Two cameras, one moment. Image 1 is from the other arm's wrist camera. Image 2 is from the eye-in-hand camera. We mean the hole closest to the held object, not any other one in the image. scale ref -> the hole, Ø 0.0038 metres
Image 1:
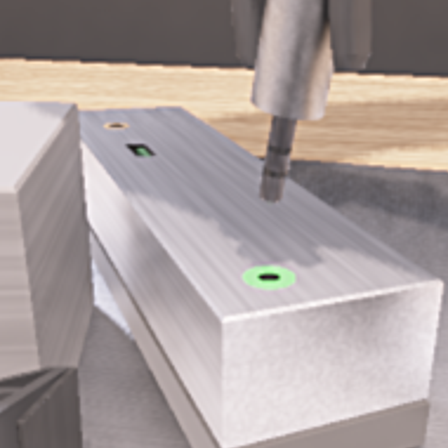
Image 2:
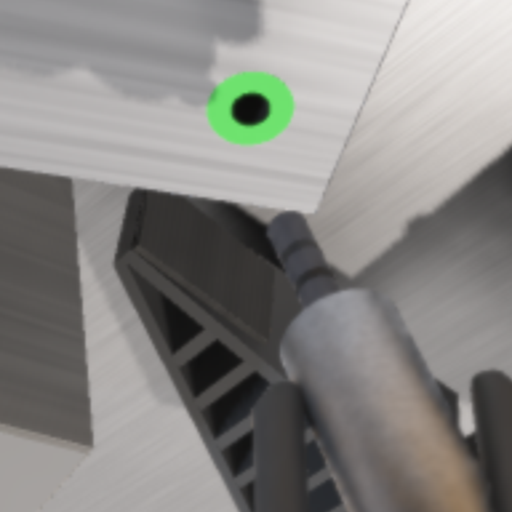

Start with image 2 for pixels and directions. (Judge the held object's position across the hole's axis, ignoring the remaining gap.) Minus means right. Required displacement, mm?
1.0 mm

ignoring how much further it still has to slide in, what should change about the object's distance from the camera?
make it closer

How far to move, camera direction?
1.6 mm toward the camera.

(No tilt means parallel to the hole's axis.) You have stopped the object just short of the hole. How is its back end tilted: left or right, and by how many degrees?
Right, 10°

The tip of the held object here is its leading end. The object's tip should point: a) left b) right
b
